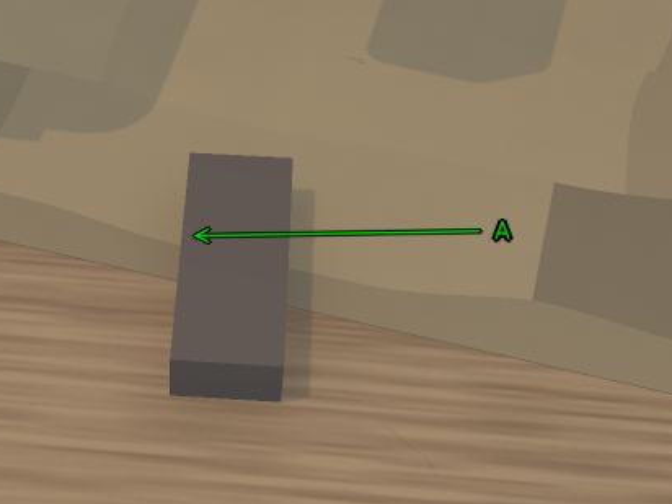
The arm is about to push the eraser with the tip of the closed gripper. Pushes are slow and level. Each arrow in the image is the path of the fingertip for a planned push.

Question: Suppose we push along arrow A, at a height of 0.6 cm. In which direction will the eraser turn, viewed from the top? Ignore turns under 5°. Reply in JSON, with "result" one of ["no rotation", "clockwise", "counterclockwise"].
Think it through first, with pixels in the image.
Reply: The push goes from (479, 231) to (195, 235).
In the image, it goes mostly left.
The center of mass is at (233, 272).
The push's line passes above the center of mass.
Pushing left, above the center of mass, turns it counterclockwise.
Answer: {"result": "counterclockwise"}
